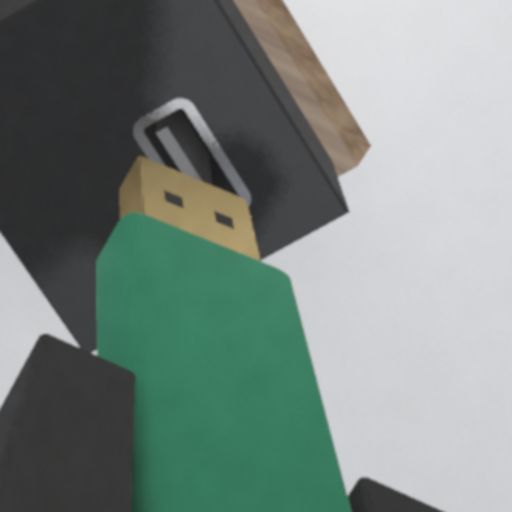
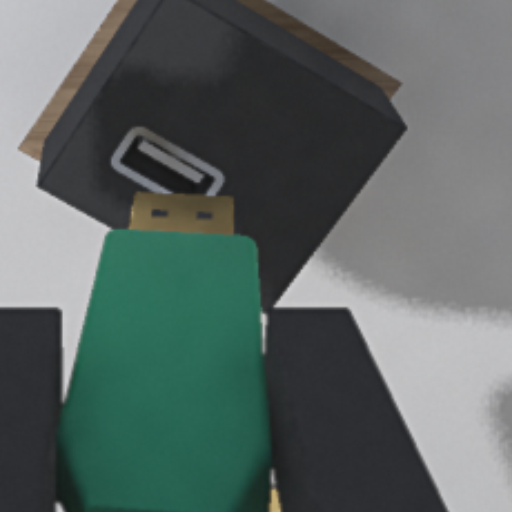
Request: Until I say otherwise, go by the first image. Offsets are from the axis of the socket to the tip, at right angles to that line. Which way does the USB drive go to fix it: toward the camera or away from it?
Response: Away from the camera, 1.2 mm.
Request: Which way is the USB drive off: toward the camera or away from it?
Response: Toward the camera, 1.2 mm.
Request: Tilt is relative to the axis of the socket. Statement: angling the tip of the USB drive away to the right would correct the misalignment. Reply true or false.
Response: true
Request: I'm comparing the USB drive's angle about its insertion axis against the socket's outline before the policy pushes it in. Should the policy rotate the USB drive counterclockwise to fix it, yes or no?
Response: No.
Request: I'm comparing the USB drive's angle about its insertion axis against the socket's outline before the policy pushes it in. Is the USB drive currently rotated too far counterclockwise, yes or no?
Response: Yes.
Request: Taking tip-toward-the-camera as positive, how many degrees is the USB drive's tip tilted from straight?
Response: 7 degrees
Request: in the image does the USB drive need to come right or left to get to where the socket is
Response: right
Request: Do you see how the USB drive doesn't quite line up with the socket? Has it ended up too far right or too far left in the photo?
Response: It's ended up too far left.
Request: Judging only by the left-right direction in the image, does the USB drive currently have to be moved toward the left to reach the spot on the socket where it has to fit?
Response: No
